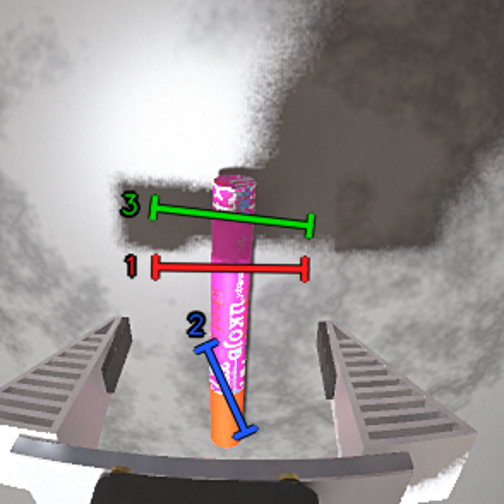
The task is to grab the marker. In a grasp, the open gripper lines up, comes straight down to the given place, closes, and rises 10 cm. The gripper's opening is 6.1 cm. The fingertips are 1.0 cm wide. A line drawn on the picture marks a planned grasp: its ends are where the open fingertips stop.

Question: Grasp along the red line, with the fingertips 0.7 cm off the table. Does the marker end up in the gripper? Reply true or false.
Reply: true
